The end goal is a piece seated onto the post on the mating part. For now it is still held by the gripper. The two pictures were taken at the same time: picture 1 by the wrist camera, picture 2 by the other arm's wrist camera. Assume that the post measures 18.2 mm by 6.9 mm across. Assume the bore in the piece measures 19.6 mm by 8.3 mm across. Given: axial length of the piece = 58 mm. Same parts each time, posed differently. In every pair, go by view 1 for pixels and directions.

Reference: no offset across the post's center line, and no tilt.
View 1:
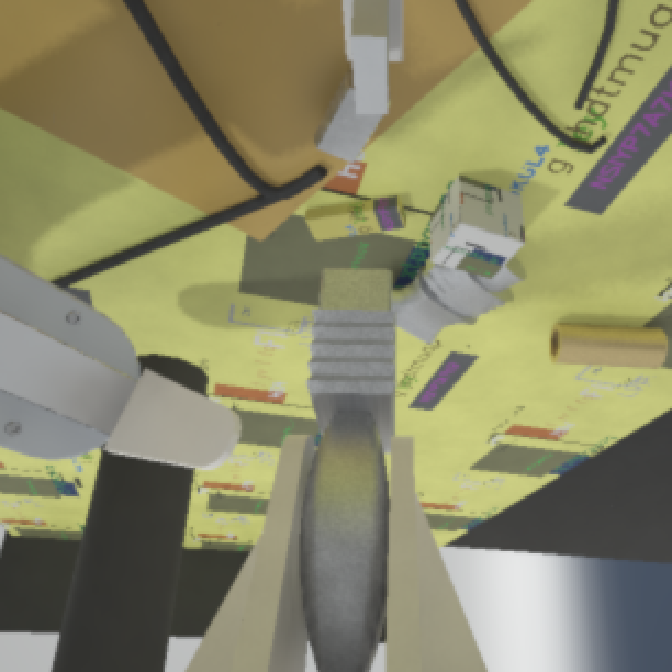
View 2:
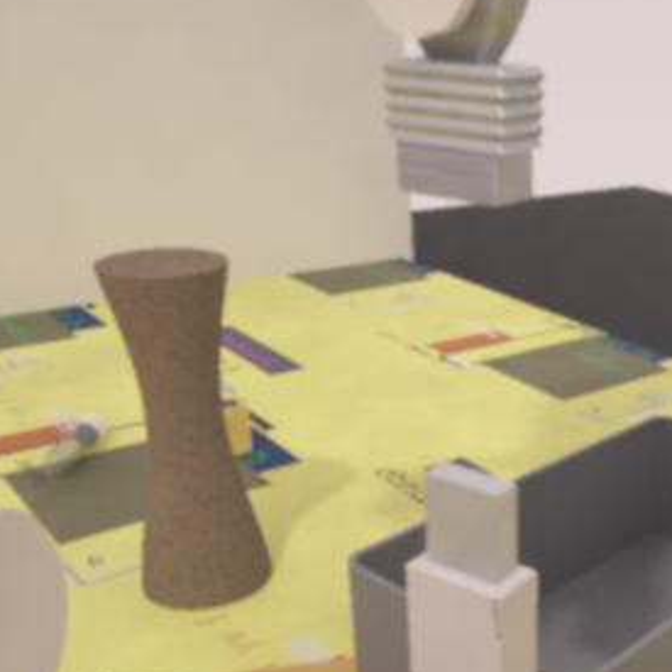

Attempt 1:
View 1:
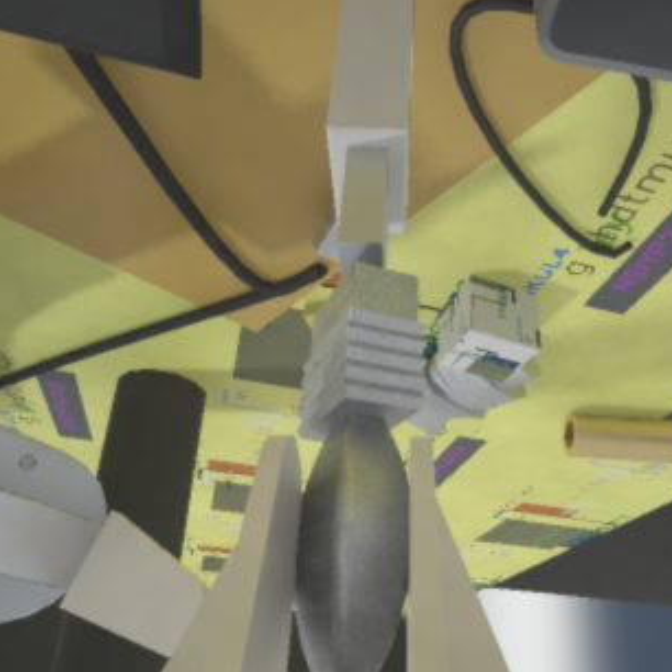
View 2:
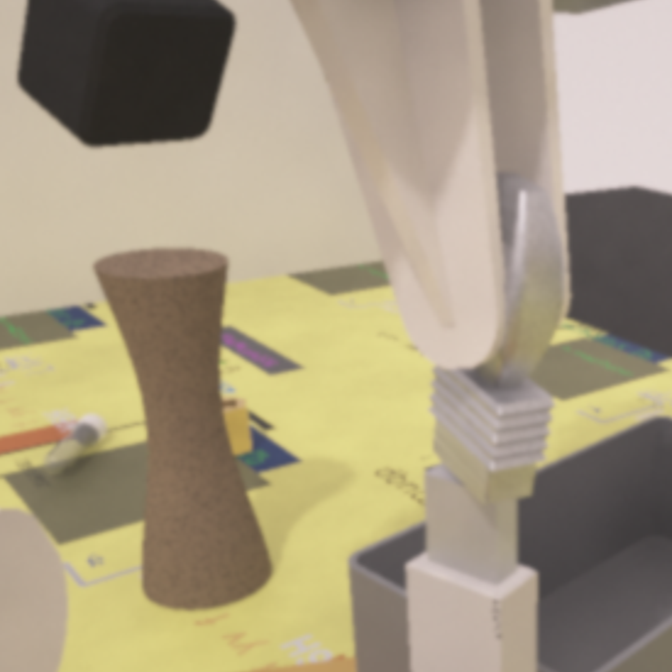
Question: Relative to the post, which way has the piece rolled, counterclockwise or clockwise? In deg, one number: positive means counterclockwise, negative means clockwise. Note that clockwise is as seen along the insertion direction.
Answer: -23
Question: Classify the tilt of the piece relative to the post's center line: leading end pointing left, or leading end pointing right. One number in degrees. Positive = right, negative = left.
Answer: -1
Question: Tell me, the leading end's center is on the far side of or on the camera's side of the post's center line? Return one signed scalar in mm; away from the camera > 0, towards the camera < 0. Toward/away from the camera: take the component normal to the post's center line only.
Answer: 2.6
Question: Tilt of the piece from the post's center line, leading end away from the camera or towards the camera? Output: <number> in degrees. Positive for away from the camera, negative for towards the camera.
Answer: -8
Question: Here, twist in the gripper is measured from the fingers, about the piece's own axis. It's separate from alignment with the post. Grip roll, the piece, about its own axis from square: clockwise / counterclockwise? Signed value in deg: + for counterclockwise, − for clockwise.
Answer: -23
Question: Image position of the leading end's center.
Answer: (362, 299)
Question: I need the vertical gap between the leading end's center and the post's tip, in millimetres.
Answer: 1.9 mm

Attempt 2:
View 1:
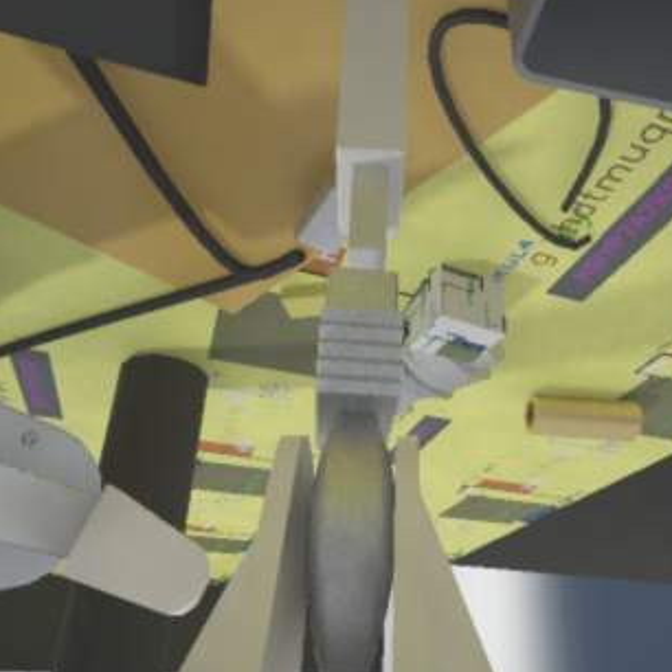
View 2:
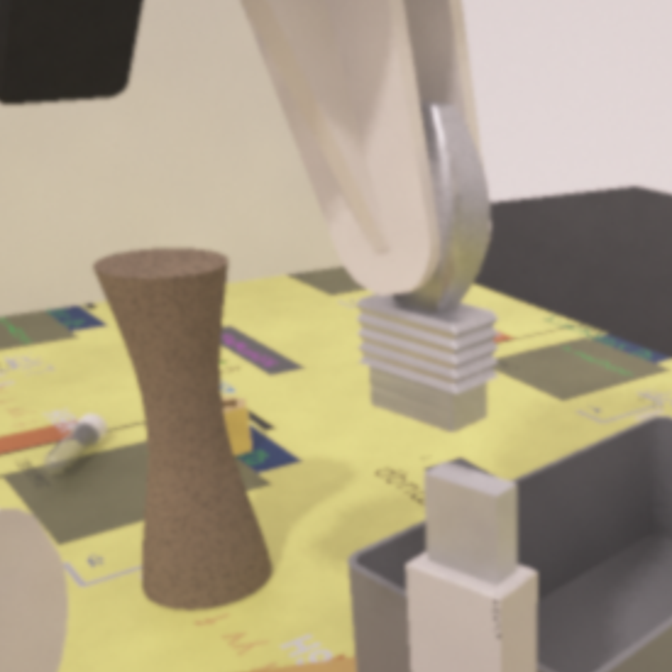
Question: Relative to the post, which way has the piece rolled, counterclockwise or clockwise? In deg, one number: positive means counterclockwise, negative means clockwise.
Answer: -3
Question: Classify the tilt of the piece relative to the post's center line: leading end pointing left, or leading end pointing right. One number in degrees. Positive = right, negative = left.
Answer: 0
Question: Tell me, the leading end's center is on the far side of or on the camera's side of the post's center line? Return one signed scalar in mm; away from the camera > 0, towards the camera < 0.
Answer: -9.3
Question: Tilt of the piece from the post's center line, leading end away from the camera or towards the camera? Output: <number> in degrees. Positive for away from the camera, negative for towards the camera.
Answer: -1
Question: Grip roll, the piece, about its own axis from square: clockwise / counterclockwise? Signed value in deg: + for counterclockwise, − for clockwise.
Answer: -7
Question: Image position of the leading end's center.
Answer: (359, 307)
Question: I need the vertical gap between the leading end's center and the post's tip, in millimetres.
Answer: 12.6 mm

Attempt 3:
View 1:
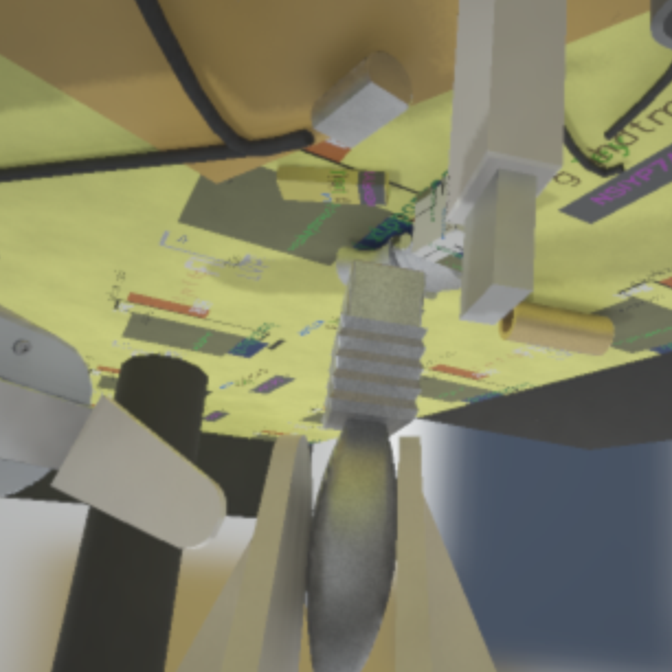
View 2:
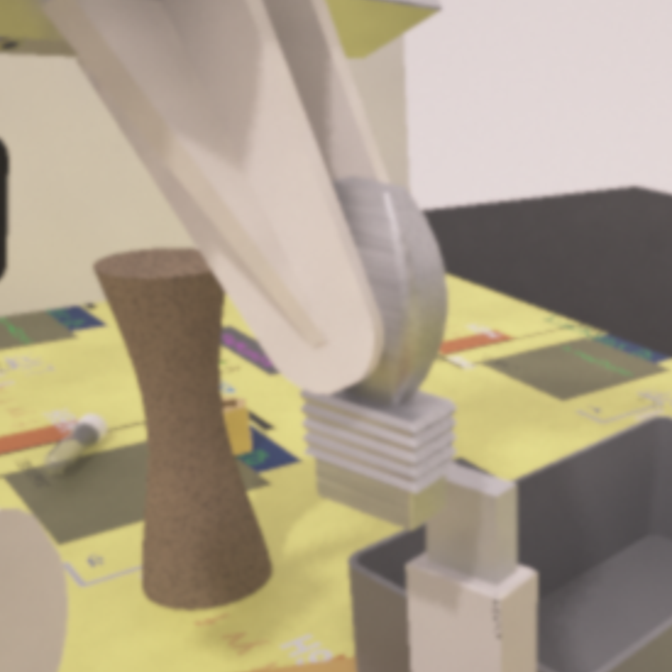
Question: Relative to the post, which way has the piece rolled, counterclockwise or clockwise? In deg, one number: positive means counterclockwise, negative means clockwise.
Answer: 3
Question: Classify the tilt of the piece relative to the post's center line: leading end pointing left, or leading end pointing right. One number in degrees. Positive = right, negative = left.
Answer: 2
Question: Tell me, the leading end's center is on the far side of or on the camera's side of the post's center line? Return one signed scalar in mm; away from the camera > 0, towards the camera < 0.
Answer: -9.6
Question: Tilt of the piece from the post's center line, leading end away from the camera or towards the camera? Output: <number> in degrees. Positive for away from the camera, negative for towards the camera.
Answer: -3
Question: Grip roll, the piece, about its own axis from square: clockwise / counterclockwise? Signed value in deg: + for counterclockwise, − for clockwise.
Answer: -9
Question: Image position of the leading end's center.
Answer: (380, 289)
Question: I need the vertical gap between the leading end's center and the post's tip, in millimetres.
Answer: 2.0 mm

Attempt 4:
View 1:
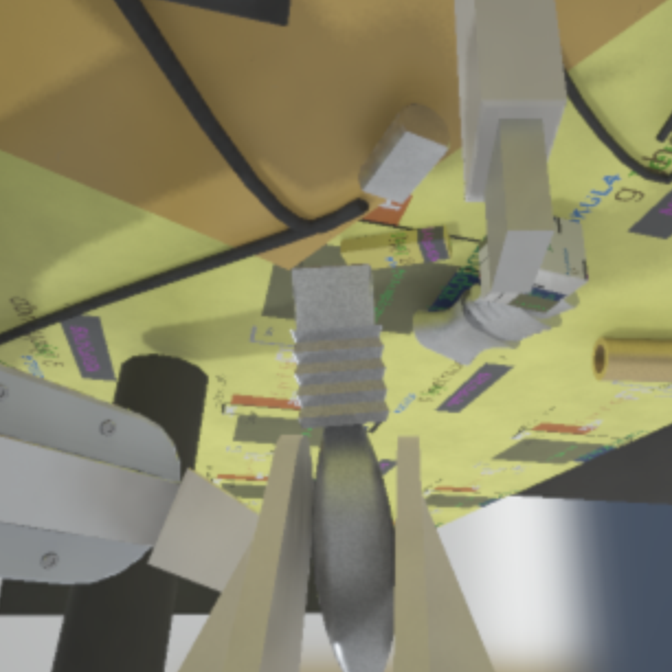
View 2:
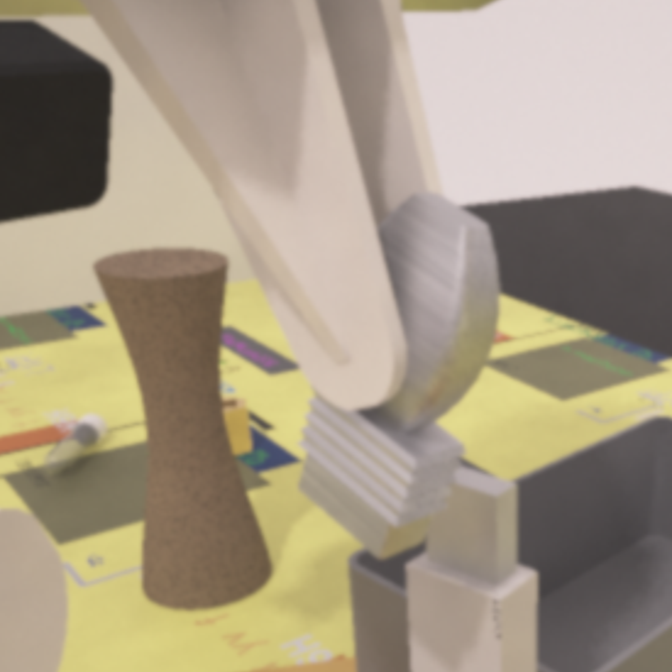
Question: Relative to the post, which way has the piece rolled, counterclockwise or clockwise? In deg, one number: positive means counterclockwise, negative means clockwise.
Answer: -5
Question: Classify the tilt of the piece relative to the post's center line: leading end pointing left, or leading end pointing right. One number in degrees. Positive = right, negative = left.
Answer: -3
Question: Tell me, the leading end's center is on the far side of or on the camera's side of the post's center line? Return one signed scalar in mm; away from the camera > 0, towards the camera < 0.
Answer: -3.2
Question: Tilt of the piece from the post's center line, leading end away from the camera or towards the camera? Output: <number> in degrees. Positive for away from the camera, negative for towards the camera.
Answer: -19
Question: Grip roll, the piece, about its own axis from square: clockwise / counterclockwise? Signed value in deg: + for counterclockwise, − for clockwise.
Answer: -6
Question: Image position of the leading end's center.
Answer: (331, 282)
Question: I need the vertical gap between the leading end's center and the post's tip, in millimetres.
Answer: 4.0 mm

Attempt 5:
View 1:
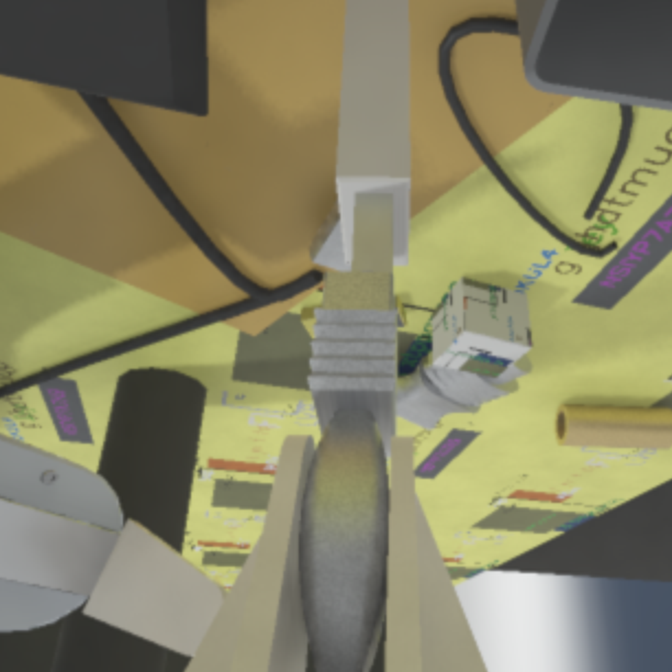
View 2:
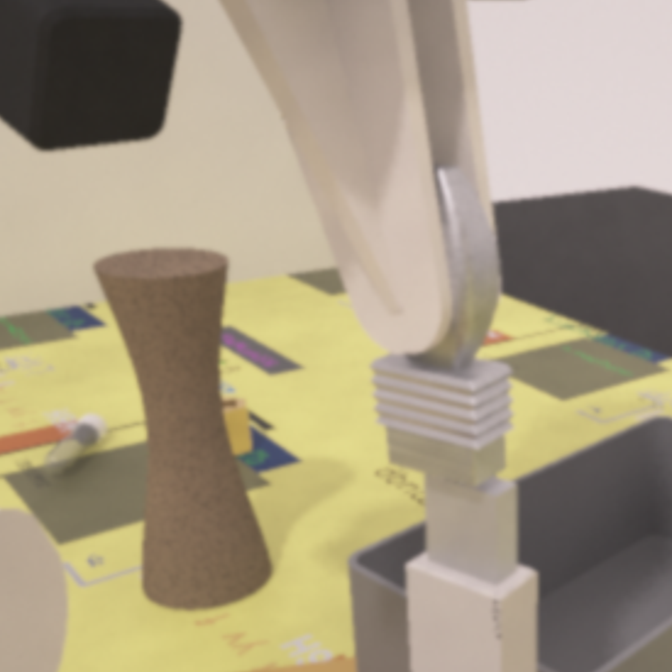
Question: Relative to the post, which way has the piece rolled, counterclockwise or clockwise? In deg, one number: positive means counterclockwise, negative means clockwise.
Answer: 0
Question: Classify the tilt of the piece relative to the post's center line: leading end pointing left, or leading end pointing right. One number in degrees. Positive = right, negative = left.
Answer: 1
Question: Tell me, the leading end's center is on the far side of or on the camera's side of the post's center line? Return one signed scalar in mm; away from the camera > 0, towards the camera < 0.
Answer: -4.3
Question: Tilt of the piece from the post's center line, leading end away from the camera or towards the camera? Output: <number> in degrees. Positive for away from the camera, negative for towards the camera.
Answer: 2
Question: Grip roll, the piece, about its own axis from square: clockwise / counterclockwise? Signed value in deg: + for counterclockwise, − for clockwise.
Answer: 0
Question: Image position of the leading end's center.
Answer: (362, 312)
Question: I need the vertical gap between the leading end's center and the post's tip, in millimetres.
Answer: 2.2 mm
